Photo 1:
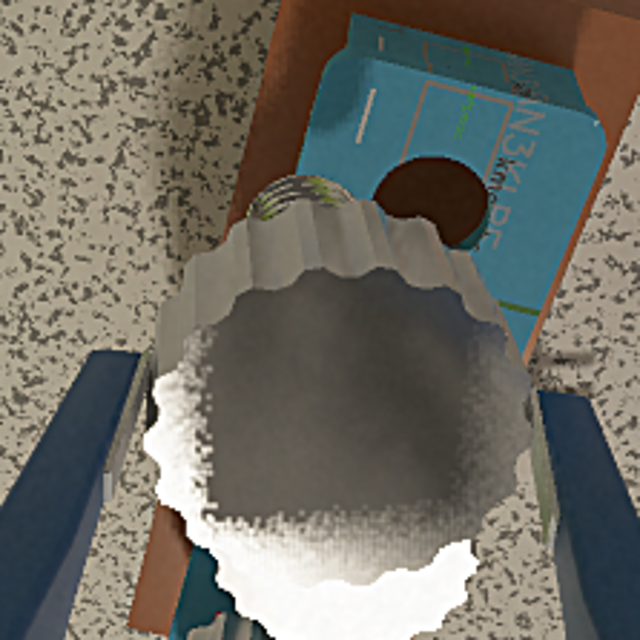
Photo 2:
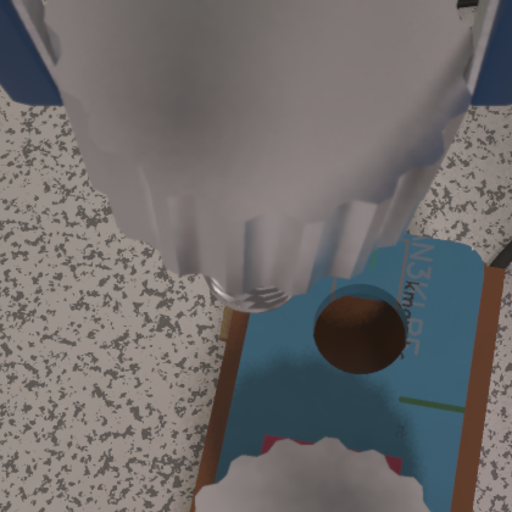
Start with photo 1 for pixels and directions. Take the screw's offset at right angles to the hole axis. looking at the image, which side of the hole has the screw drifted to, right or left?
left
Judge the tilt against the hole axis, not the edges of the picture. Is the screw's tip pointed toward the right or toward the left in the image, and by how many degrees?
Toward the left, 8°
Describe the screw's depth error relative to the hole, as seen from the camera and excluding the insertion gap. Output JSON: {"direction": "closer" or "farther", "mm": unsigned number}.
{"direction": "closer", "mm": 6.2}
